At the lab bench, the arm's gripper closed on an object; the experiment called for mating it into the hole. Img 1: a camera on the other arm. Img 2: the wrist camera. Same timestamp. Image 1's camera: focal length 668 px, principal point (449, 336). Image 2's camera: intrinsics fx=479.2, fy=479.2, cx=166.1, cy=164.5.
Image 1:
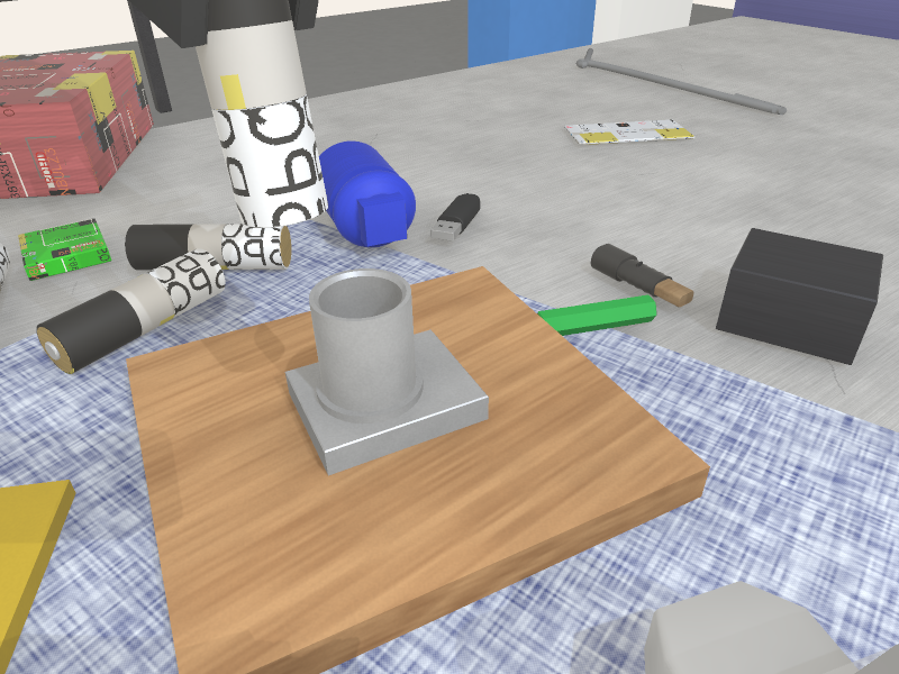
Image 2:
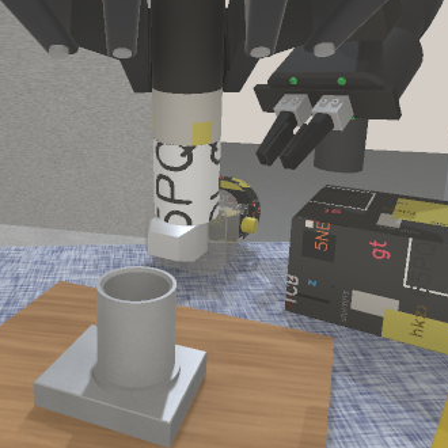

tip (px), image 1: (285, 213)
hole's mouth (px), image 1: (360, 293)
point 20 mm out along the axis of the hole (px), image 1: (353, 227)
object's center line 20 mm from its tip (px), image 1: (266, 129)
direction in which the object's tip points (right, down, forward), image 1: [0.10, 0.88, 0.47]
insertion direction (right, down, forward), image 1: [0.01, 0.82, 0.57]
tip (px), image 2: (186, 211)
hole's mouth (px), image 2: (136, 283)
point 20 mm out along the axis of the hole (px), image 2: (136, 229)
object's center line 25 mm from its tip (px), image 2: (186, 139)
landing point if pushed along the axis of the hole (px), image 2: (184, 290)
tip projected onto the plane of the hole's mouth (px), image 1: (301, 311)
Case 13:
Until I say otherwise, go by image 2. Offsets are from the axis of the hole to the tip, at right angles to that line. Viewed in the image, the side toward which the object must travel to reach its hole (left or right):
Left
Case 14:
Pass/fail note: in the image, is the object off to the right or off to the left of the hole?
Off to the right
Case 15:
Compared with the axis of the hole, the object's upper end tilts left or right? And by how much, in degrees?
1.4° left
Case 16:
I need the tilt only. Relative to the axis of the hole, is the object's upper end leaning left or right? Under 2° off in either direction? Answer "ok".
ok
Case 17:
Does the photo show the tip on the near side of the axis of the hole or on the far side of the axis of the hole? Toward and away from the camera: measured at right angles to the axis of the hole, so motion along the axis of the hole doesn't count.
near side
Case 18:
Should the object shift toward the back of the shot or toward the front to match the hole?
Toward the back
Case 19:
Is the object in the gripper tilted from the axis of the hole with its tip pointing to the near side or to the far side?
far side
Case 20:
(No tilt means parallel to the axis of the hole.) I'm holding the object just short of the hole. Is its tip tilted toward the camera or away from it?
Away from the camera.
